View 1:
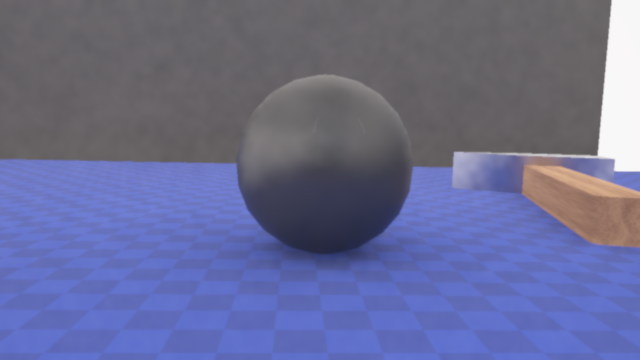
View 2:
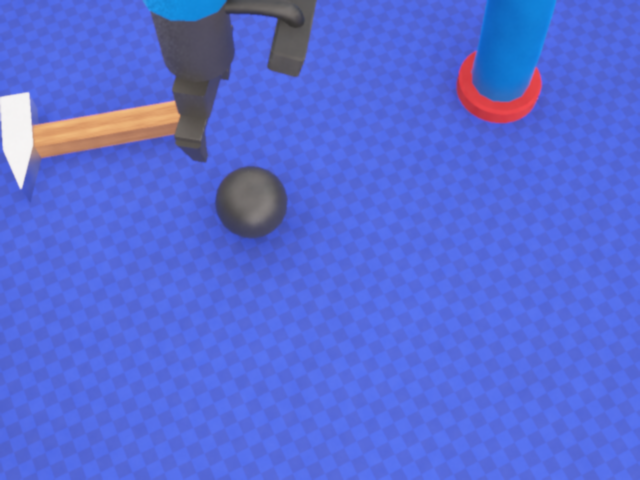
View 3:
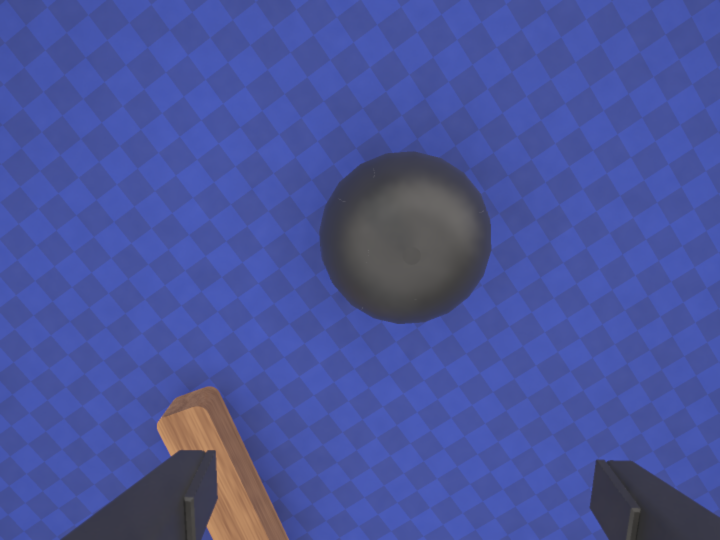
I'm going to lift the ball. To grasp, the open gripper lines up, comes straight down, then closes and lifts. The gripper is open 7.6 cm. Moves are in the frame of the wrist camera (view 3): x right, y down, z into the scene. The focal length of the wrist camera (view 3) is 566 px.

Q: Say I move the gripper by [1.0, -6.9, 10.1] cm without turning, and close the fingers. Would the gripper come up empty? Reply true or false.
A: true

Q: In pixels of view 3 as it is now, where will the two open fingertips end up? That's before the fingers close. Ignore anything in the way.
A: [309, 197] and [508, 202]

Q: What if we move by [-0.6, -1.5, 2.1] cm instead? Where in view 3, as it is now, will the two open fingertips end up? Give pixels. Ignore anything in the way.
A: [215, 379] and [531, 387]

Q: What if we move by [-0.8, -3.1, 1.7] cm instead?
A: [203, 316] and [529, 324]

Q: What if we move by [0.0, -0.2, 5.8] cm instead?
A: [265, 399] and [514, 405]

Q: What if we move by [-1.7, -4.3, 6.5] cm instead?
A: [214, 263] and [454, 269]
